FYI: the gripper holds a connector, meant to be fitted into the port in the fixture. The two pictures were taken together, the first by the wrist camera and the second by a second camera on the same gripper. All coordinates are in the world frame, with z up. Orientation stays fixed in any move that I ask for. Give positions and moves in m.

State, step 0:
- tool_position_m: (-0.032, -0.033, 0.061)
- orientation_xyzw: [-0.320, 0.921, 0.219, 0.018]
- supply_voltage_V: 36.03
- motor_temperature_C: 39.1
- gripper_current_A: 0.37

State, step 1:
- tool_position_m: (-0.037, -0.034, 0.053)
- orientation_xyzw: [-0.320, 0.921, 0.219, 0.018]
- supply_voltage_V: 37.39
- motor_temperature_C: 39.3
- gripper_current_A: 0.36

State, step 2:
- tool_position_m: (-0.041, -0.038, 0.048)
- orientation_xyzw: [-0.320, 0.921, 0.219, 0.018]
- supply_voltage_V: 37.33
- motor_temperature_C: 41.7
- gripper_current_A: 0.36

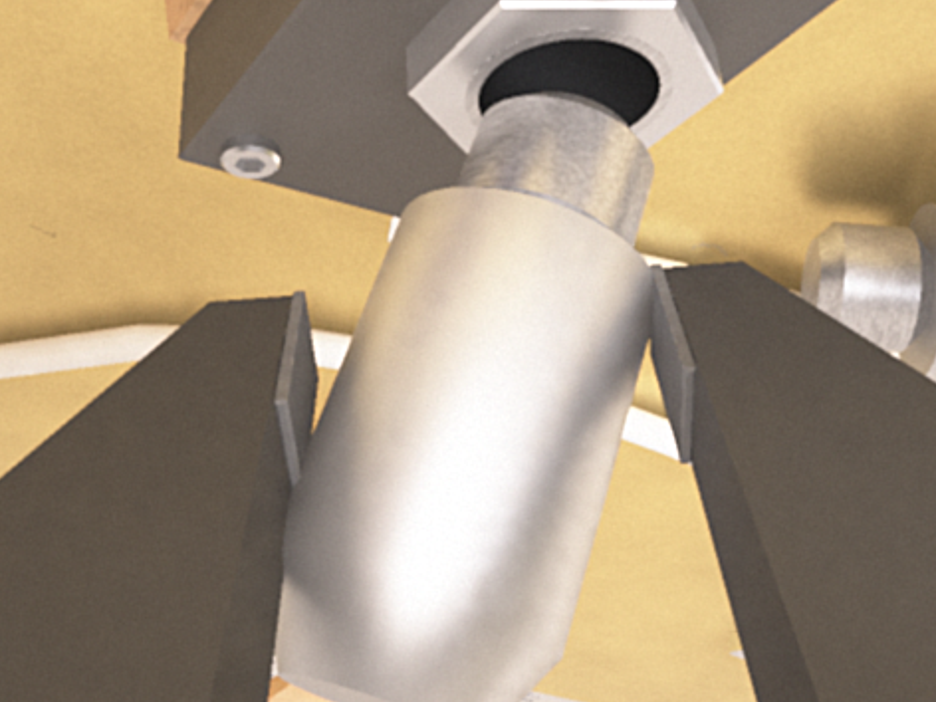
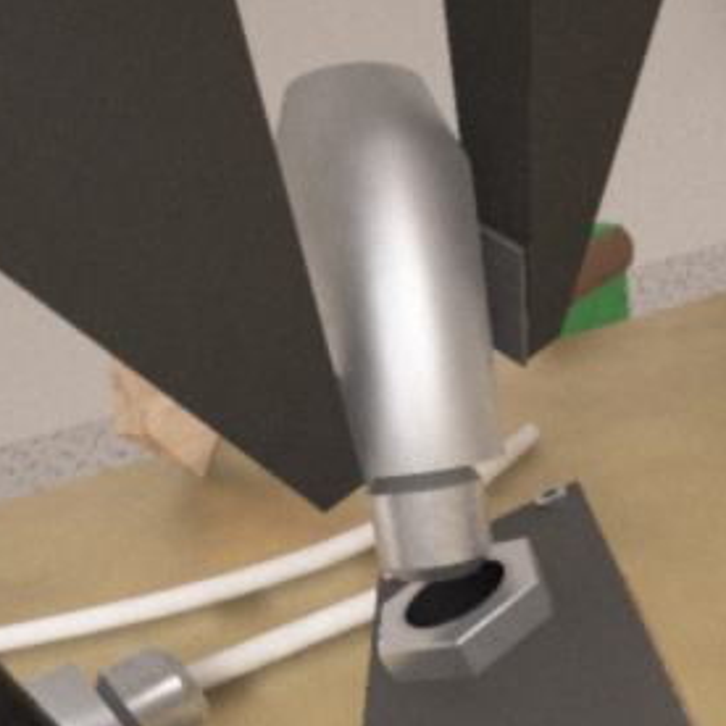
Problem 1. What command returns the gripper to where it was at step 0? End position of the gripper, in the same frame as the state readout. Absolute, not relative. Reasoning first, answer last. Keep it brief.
Now at (-0.041, -0.038, 0.048)
Move by (0.009, 0.005, 0.013)
x: -0.041 + 0.009 = -0.032
y: -0.038 + 0.005 = -0.033
z: 0.048 + 0.013 = 0.061
Answer: (-0.032, -0.033, 0.061)

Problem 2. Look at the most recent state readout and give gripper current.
0.36 A
